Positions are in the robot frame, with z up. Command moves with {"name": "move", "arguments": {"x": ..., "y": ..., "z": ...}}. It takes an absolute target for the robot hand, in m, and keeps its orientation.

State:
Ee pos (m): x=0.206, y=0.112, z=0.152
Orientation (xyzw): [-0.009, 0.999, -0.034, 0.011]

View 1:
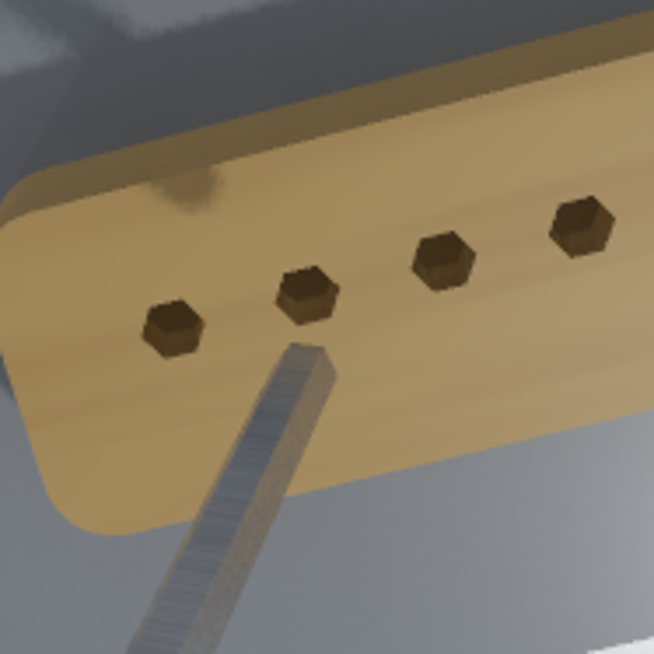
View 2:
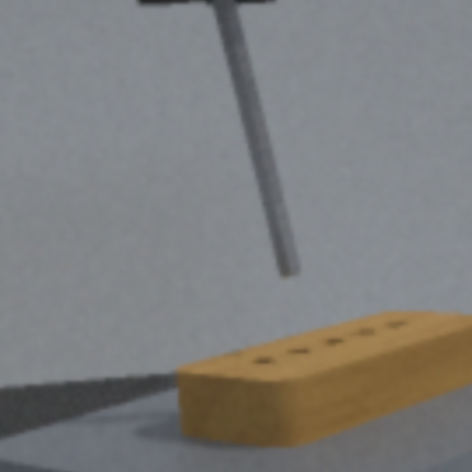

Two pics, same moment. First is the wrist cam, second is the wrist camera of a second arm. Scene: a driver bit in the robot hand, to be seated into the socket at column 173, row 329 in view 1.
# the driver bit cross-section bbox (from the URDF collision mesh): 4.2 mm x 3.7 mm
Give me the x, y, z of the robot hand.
x=0.206, y=0.112, z=0.152

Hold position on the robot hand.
{"name": "move", "arguments": {"x": 0.206, "y": 0.112, "z": 0.152}}
